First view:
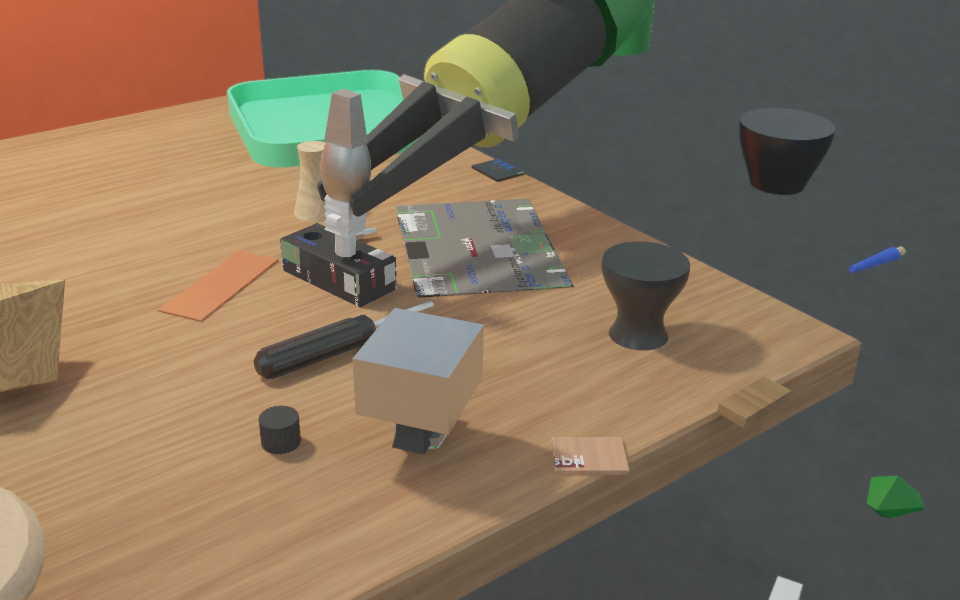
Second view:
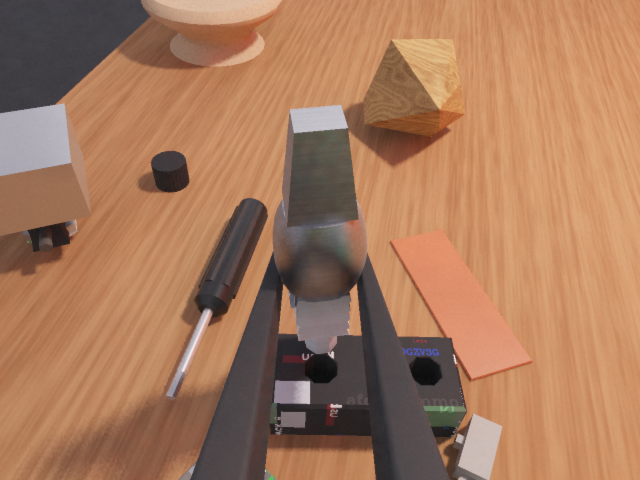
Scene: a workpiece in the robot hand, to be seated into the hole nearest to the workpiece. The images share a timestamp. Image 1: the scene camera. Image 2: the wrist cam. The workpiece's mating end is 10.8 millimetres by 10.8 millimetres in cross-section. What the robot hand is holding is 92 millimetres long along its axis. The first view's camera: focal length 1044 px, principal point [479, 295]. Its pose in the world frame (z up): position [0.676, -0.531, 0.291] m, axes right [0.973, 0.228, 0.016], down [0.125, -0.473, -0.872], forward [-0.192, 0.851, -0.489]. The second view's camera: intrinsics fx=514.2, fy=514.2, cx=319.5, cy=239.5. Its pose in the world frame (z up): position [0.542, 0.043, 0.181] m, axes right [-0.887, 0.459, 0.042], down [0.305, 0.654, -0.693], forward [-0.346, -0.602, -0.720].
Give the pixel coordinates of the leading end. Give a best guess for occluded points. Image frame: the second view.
[320, 340]
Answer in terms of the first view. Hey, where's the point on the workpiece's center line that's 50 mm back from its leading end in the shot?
[345, 169]
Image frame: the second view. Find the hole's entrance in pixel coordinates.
[321, 368]
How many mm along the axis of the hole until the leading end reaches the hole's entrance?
4.4 mm
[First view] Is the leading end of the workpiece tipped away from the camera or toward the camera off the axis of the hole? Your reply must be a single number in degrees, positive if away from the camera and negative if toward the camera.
1
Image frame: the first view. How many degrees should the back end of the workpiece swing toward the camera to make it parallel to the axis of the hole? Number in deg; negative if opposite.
-1
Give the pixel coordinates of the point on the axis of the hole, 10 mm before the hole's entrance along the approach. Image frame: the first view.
[355, 238]
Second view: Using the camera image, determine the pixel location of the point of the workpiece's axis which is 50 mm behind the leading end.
[319, 246]
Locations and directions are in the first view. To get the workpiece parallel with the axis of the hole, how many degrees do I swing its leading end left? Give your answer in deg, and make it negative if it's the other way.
-3
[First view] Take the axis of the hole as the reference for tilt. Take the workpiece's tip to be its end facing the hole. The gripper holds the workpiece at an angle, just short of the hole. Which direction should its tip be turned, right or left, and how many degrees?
Right, 3 degrees
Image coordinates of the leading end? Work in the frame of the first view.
[345, 252]
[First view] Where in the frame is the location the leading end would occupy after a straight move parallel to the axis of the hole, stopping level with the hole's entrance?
[345, 259]
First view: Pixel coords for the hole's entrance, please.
[356, 254]
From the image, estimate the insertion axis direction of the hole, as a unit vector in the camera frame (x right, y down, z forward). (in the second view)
[-0.04, 0.69, 0.72]
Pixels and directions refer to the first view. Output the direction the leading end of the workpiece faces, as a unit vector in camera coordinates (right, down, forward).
[-0.07, 0.86, 0.50]
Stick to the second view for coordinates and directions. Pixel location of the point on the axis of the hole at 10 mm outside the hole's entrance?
[322, 353]
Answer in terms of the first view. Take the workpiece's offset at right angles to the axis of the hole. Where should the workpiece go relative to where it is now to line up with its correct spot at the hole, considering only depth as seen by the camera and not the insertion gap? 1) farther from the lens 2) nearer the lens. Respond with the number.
1
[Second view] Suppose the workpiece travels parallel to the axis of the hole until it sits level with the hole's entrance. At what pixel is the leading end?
[320, 347]
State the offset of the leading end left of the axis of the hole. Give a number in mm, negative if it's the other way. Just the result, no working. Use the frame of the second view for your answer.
0.9
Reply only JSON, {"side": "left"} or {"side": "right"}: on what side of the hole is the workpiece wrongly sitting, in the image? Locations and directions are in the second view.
{"side": "left"}
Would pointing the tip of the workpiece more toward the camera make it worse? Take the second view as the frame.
No
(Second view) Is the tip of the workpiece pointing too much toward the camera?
No
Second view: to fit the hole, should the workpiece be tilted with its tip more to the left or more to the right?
left
